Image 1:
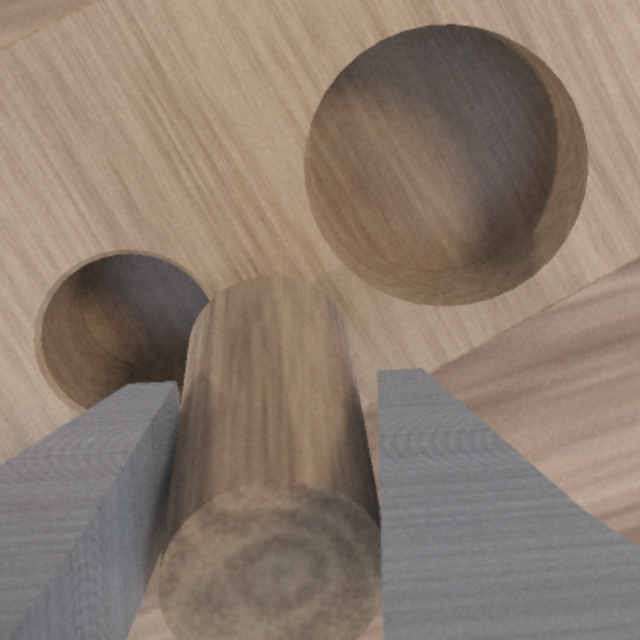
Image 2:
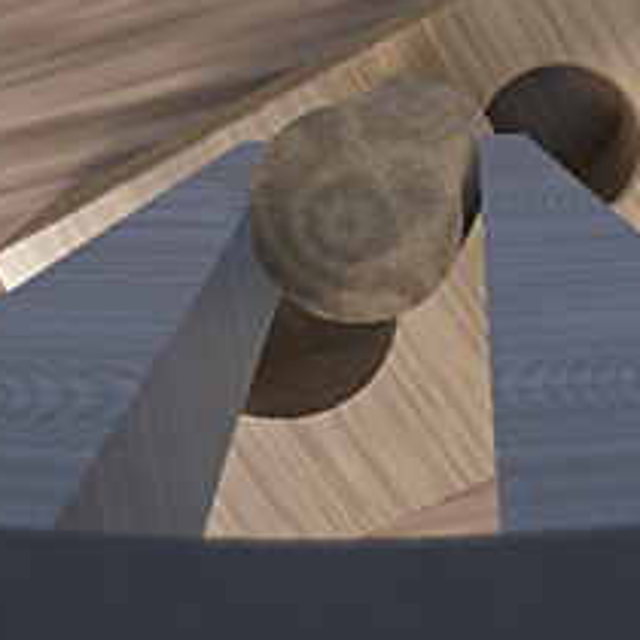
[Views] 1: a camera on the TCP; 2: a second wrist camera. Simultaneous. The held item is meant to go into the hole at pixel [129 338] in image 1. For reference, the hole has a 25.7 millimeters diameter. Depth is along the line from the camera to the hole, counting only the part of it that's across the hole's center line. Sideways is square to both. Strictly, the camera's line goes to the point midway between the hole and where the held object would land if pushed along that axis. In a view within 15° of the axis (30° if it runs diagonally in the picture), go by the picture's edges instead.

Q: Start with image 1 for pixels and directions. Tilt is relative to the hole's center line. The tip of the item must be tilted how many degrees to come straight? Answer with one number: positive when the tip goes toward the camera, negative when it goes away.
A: -6°
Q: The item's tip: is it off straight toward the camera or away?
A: Toward, by 6°.
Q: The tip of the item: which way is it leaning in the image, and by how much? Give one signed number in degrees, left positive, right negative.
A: 7°
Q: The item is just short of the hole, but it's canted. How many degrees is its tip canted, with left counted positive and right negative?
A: +7°
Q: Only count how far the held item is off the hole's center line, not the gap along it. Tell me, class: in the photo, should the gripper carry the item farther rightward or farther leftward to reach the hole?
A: It should carry it farther leftward.
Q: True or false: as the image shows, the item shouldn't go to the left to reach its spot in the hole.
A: False
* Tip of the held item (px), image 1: (270, 349)
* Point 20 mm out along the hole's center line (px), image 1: (102, 380)
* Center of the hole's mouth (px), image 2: (559, 146)
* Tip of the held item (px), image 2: (421, 156)
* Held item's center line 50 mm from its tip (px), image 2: (362, 206)
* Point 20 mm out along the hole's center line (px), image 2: (567, 181)
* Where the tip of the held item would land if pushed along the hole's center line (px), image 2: (423, 145)
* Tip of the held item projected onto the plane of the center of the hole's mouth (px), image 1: (273, 337)
